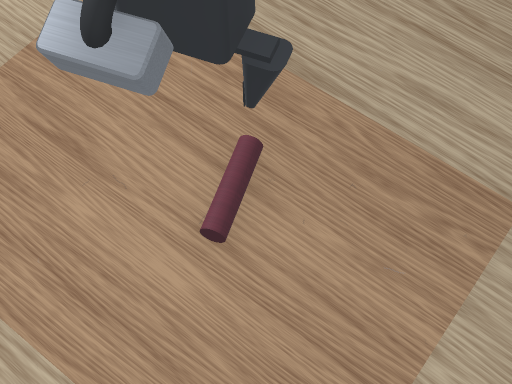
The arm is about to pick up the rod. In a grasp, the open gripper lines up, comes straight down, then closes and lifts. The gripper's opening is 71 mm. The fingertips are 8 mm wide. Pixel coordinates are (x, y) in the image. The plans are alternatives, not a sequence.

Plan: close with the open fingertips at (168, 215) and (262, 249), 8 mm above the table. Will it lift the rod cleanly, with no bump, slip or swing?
Yes.

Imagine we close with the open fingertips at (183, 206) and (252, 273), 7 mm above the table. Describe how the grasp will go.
It slips out as the fingers close.

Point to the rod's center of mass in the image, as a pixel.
(232, 187)

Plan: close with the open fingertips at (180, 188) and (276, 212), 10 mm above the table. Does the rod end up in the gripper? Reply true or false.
true

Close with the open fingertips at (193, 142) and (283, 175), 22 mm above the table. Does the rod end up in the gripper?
No

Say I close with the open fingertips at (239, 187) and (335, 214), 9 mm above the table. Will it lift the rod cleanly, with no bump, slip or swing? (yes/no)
no

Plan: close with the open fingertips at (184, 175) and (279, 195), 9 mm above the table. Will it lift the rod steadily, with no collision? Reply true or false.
true

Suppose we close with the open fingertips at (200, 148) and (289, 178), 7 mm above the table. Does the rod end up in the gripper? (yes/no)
yes

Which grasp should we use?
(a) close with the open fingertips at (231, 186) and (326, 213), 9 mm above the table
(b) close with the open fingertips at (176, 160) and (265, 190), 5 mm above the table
(b)

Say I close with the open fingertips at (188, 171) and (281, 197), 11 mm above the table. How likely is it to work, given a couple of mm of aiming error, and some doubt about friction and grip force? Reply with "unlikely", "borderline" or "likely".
likely
